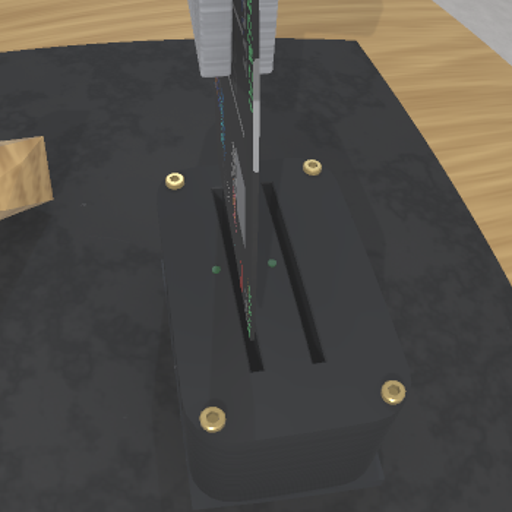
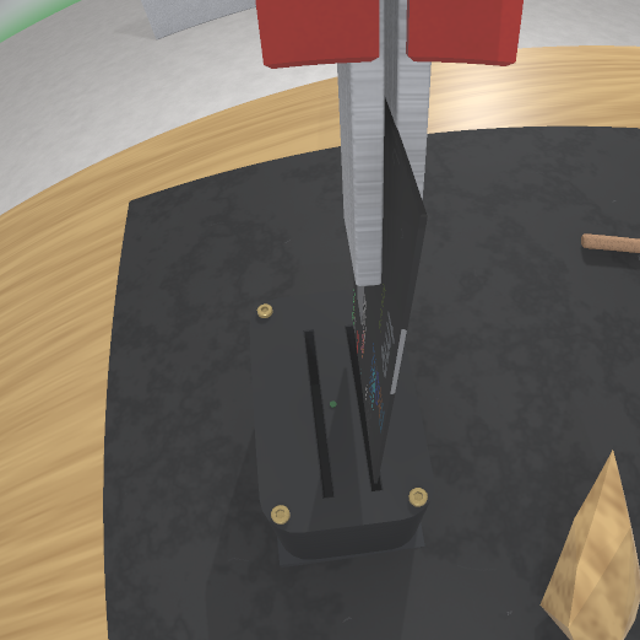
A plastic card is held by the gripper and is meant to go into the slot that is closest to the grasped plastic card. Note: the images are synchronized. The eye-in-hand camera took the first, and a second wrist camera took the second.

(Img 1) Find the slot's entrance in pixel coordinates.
(235, 267)

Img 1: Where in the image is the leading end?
(234, 240)

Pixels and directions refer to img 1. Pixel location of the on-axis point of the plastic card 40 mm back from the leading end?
(230, 93)

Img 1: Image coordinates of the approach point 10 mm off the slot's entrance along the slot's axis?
(236, 238)

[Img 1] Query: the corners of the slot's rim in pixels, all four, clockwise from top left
(212, 188), (222, 187), (264, 369), (250, 371)

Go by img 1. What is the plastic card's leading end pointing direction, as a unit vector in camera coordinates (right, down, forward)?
[0.08, 0.59, 0.81]

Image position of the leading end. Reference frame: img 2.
(364, 393)

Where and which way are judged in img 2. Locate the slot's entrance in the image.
(362, 401)

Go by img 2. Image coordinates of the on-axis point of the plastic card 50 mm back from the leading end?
(375, 266)

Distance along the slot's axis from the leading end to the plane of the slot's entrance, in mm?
7.7 mm

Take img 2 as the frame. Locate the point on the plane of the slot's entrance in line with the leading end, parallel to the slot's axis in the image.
(363, 406)

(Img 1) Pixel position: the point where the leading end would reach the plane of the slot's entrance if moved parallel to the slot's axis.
(233, 262)

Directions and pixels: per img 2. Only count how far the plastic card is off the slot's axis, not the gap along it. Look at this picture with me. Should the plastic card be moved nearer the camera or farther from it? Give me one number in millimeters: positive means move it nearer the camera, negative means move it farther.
-1.7 mm

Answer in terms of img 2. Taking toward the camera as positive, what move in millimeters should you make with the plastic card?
-1.7 mm

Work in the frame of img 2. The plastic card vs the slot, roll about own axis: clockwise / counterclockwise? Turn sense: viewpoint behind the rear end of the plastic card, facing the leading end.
Clockwise

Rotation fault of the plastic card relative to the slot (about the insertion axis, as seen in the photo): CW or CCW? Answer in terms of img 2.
CW

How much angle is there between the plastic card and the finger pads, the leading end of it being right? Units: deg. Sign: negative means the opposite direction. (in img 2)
-1.8

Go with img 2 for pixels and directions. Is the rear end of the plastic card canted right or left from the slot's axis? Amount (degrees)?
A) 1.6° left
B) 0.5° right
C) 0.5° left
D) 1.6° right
D

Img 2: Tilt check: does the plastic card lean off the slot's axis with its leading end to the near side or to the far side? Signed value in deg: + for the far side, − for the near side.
-1.2

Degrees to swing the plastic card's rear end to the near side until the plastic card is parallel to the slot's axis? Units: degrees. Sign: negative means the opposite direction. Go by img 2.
1.2

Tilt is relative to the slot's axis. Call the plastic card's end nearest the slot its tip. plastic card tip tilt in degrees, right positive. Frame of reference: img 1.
1.6
